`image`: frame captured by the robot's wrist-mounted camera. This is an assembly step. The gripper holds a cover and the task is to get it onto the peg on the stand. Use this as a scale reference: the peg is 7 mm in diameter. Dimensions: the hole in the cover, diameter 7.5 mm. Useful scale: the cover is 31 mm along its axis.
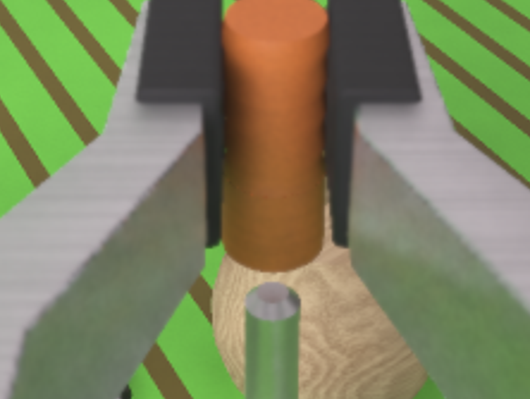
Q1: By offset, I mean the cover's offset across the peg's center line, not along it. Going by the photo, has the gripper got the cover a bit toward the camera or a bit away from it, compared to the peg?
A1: A bit away from the camera, 1 mm.
